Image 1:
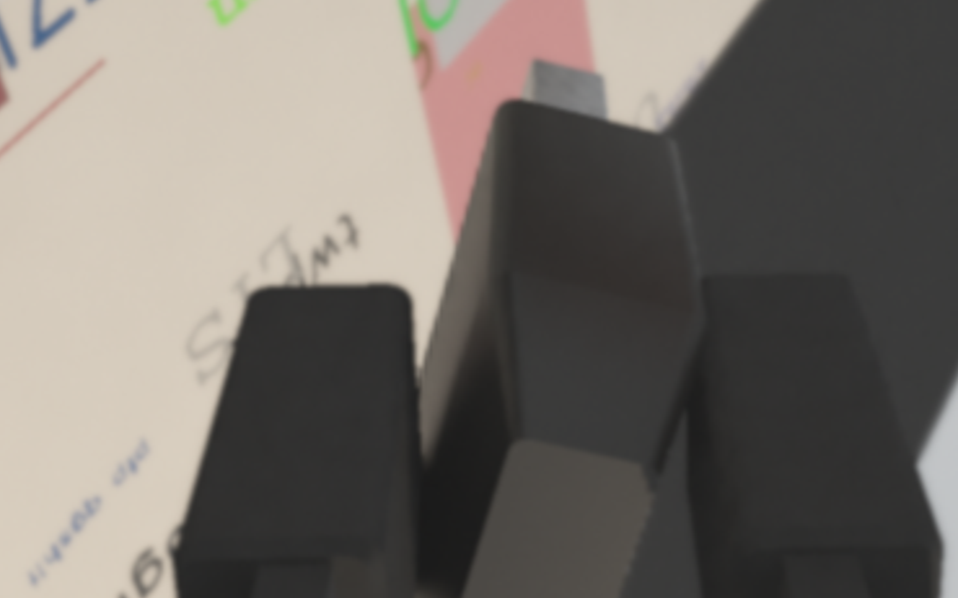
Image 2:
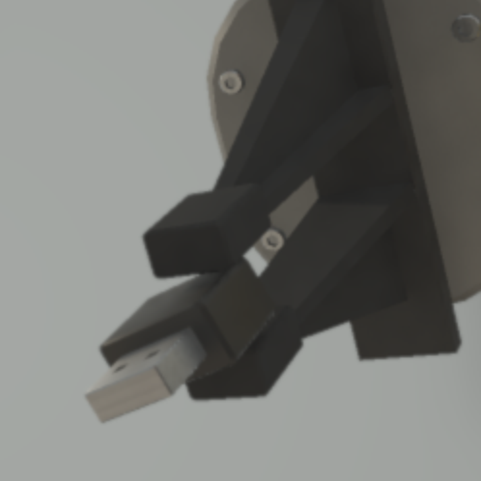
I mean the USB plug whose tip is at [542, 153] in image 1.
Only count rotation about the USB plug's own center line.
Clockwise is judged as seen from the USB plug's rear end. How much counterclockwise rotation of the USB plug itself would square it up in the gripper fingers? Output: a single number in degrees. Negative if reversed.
16

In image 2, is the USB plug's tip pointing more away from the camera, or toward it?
Toward

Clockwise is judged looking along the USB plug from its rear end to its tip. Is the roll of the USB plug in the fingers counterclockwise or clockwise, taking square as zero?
Clockwise

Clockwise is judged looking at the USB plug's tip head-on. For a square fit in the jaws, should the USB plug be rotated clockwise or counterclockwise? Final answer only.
Clockwise
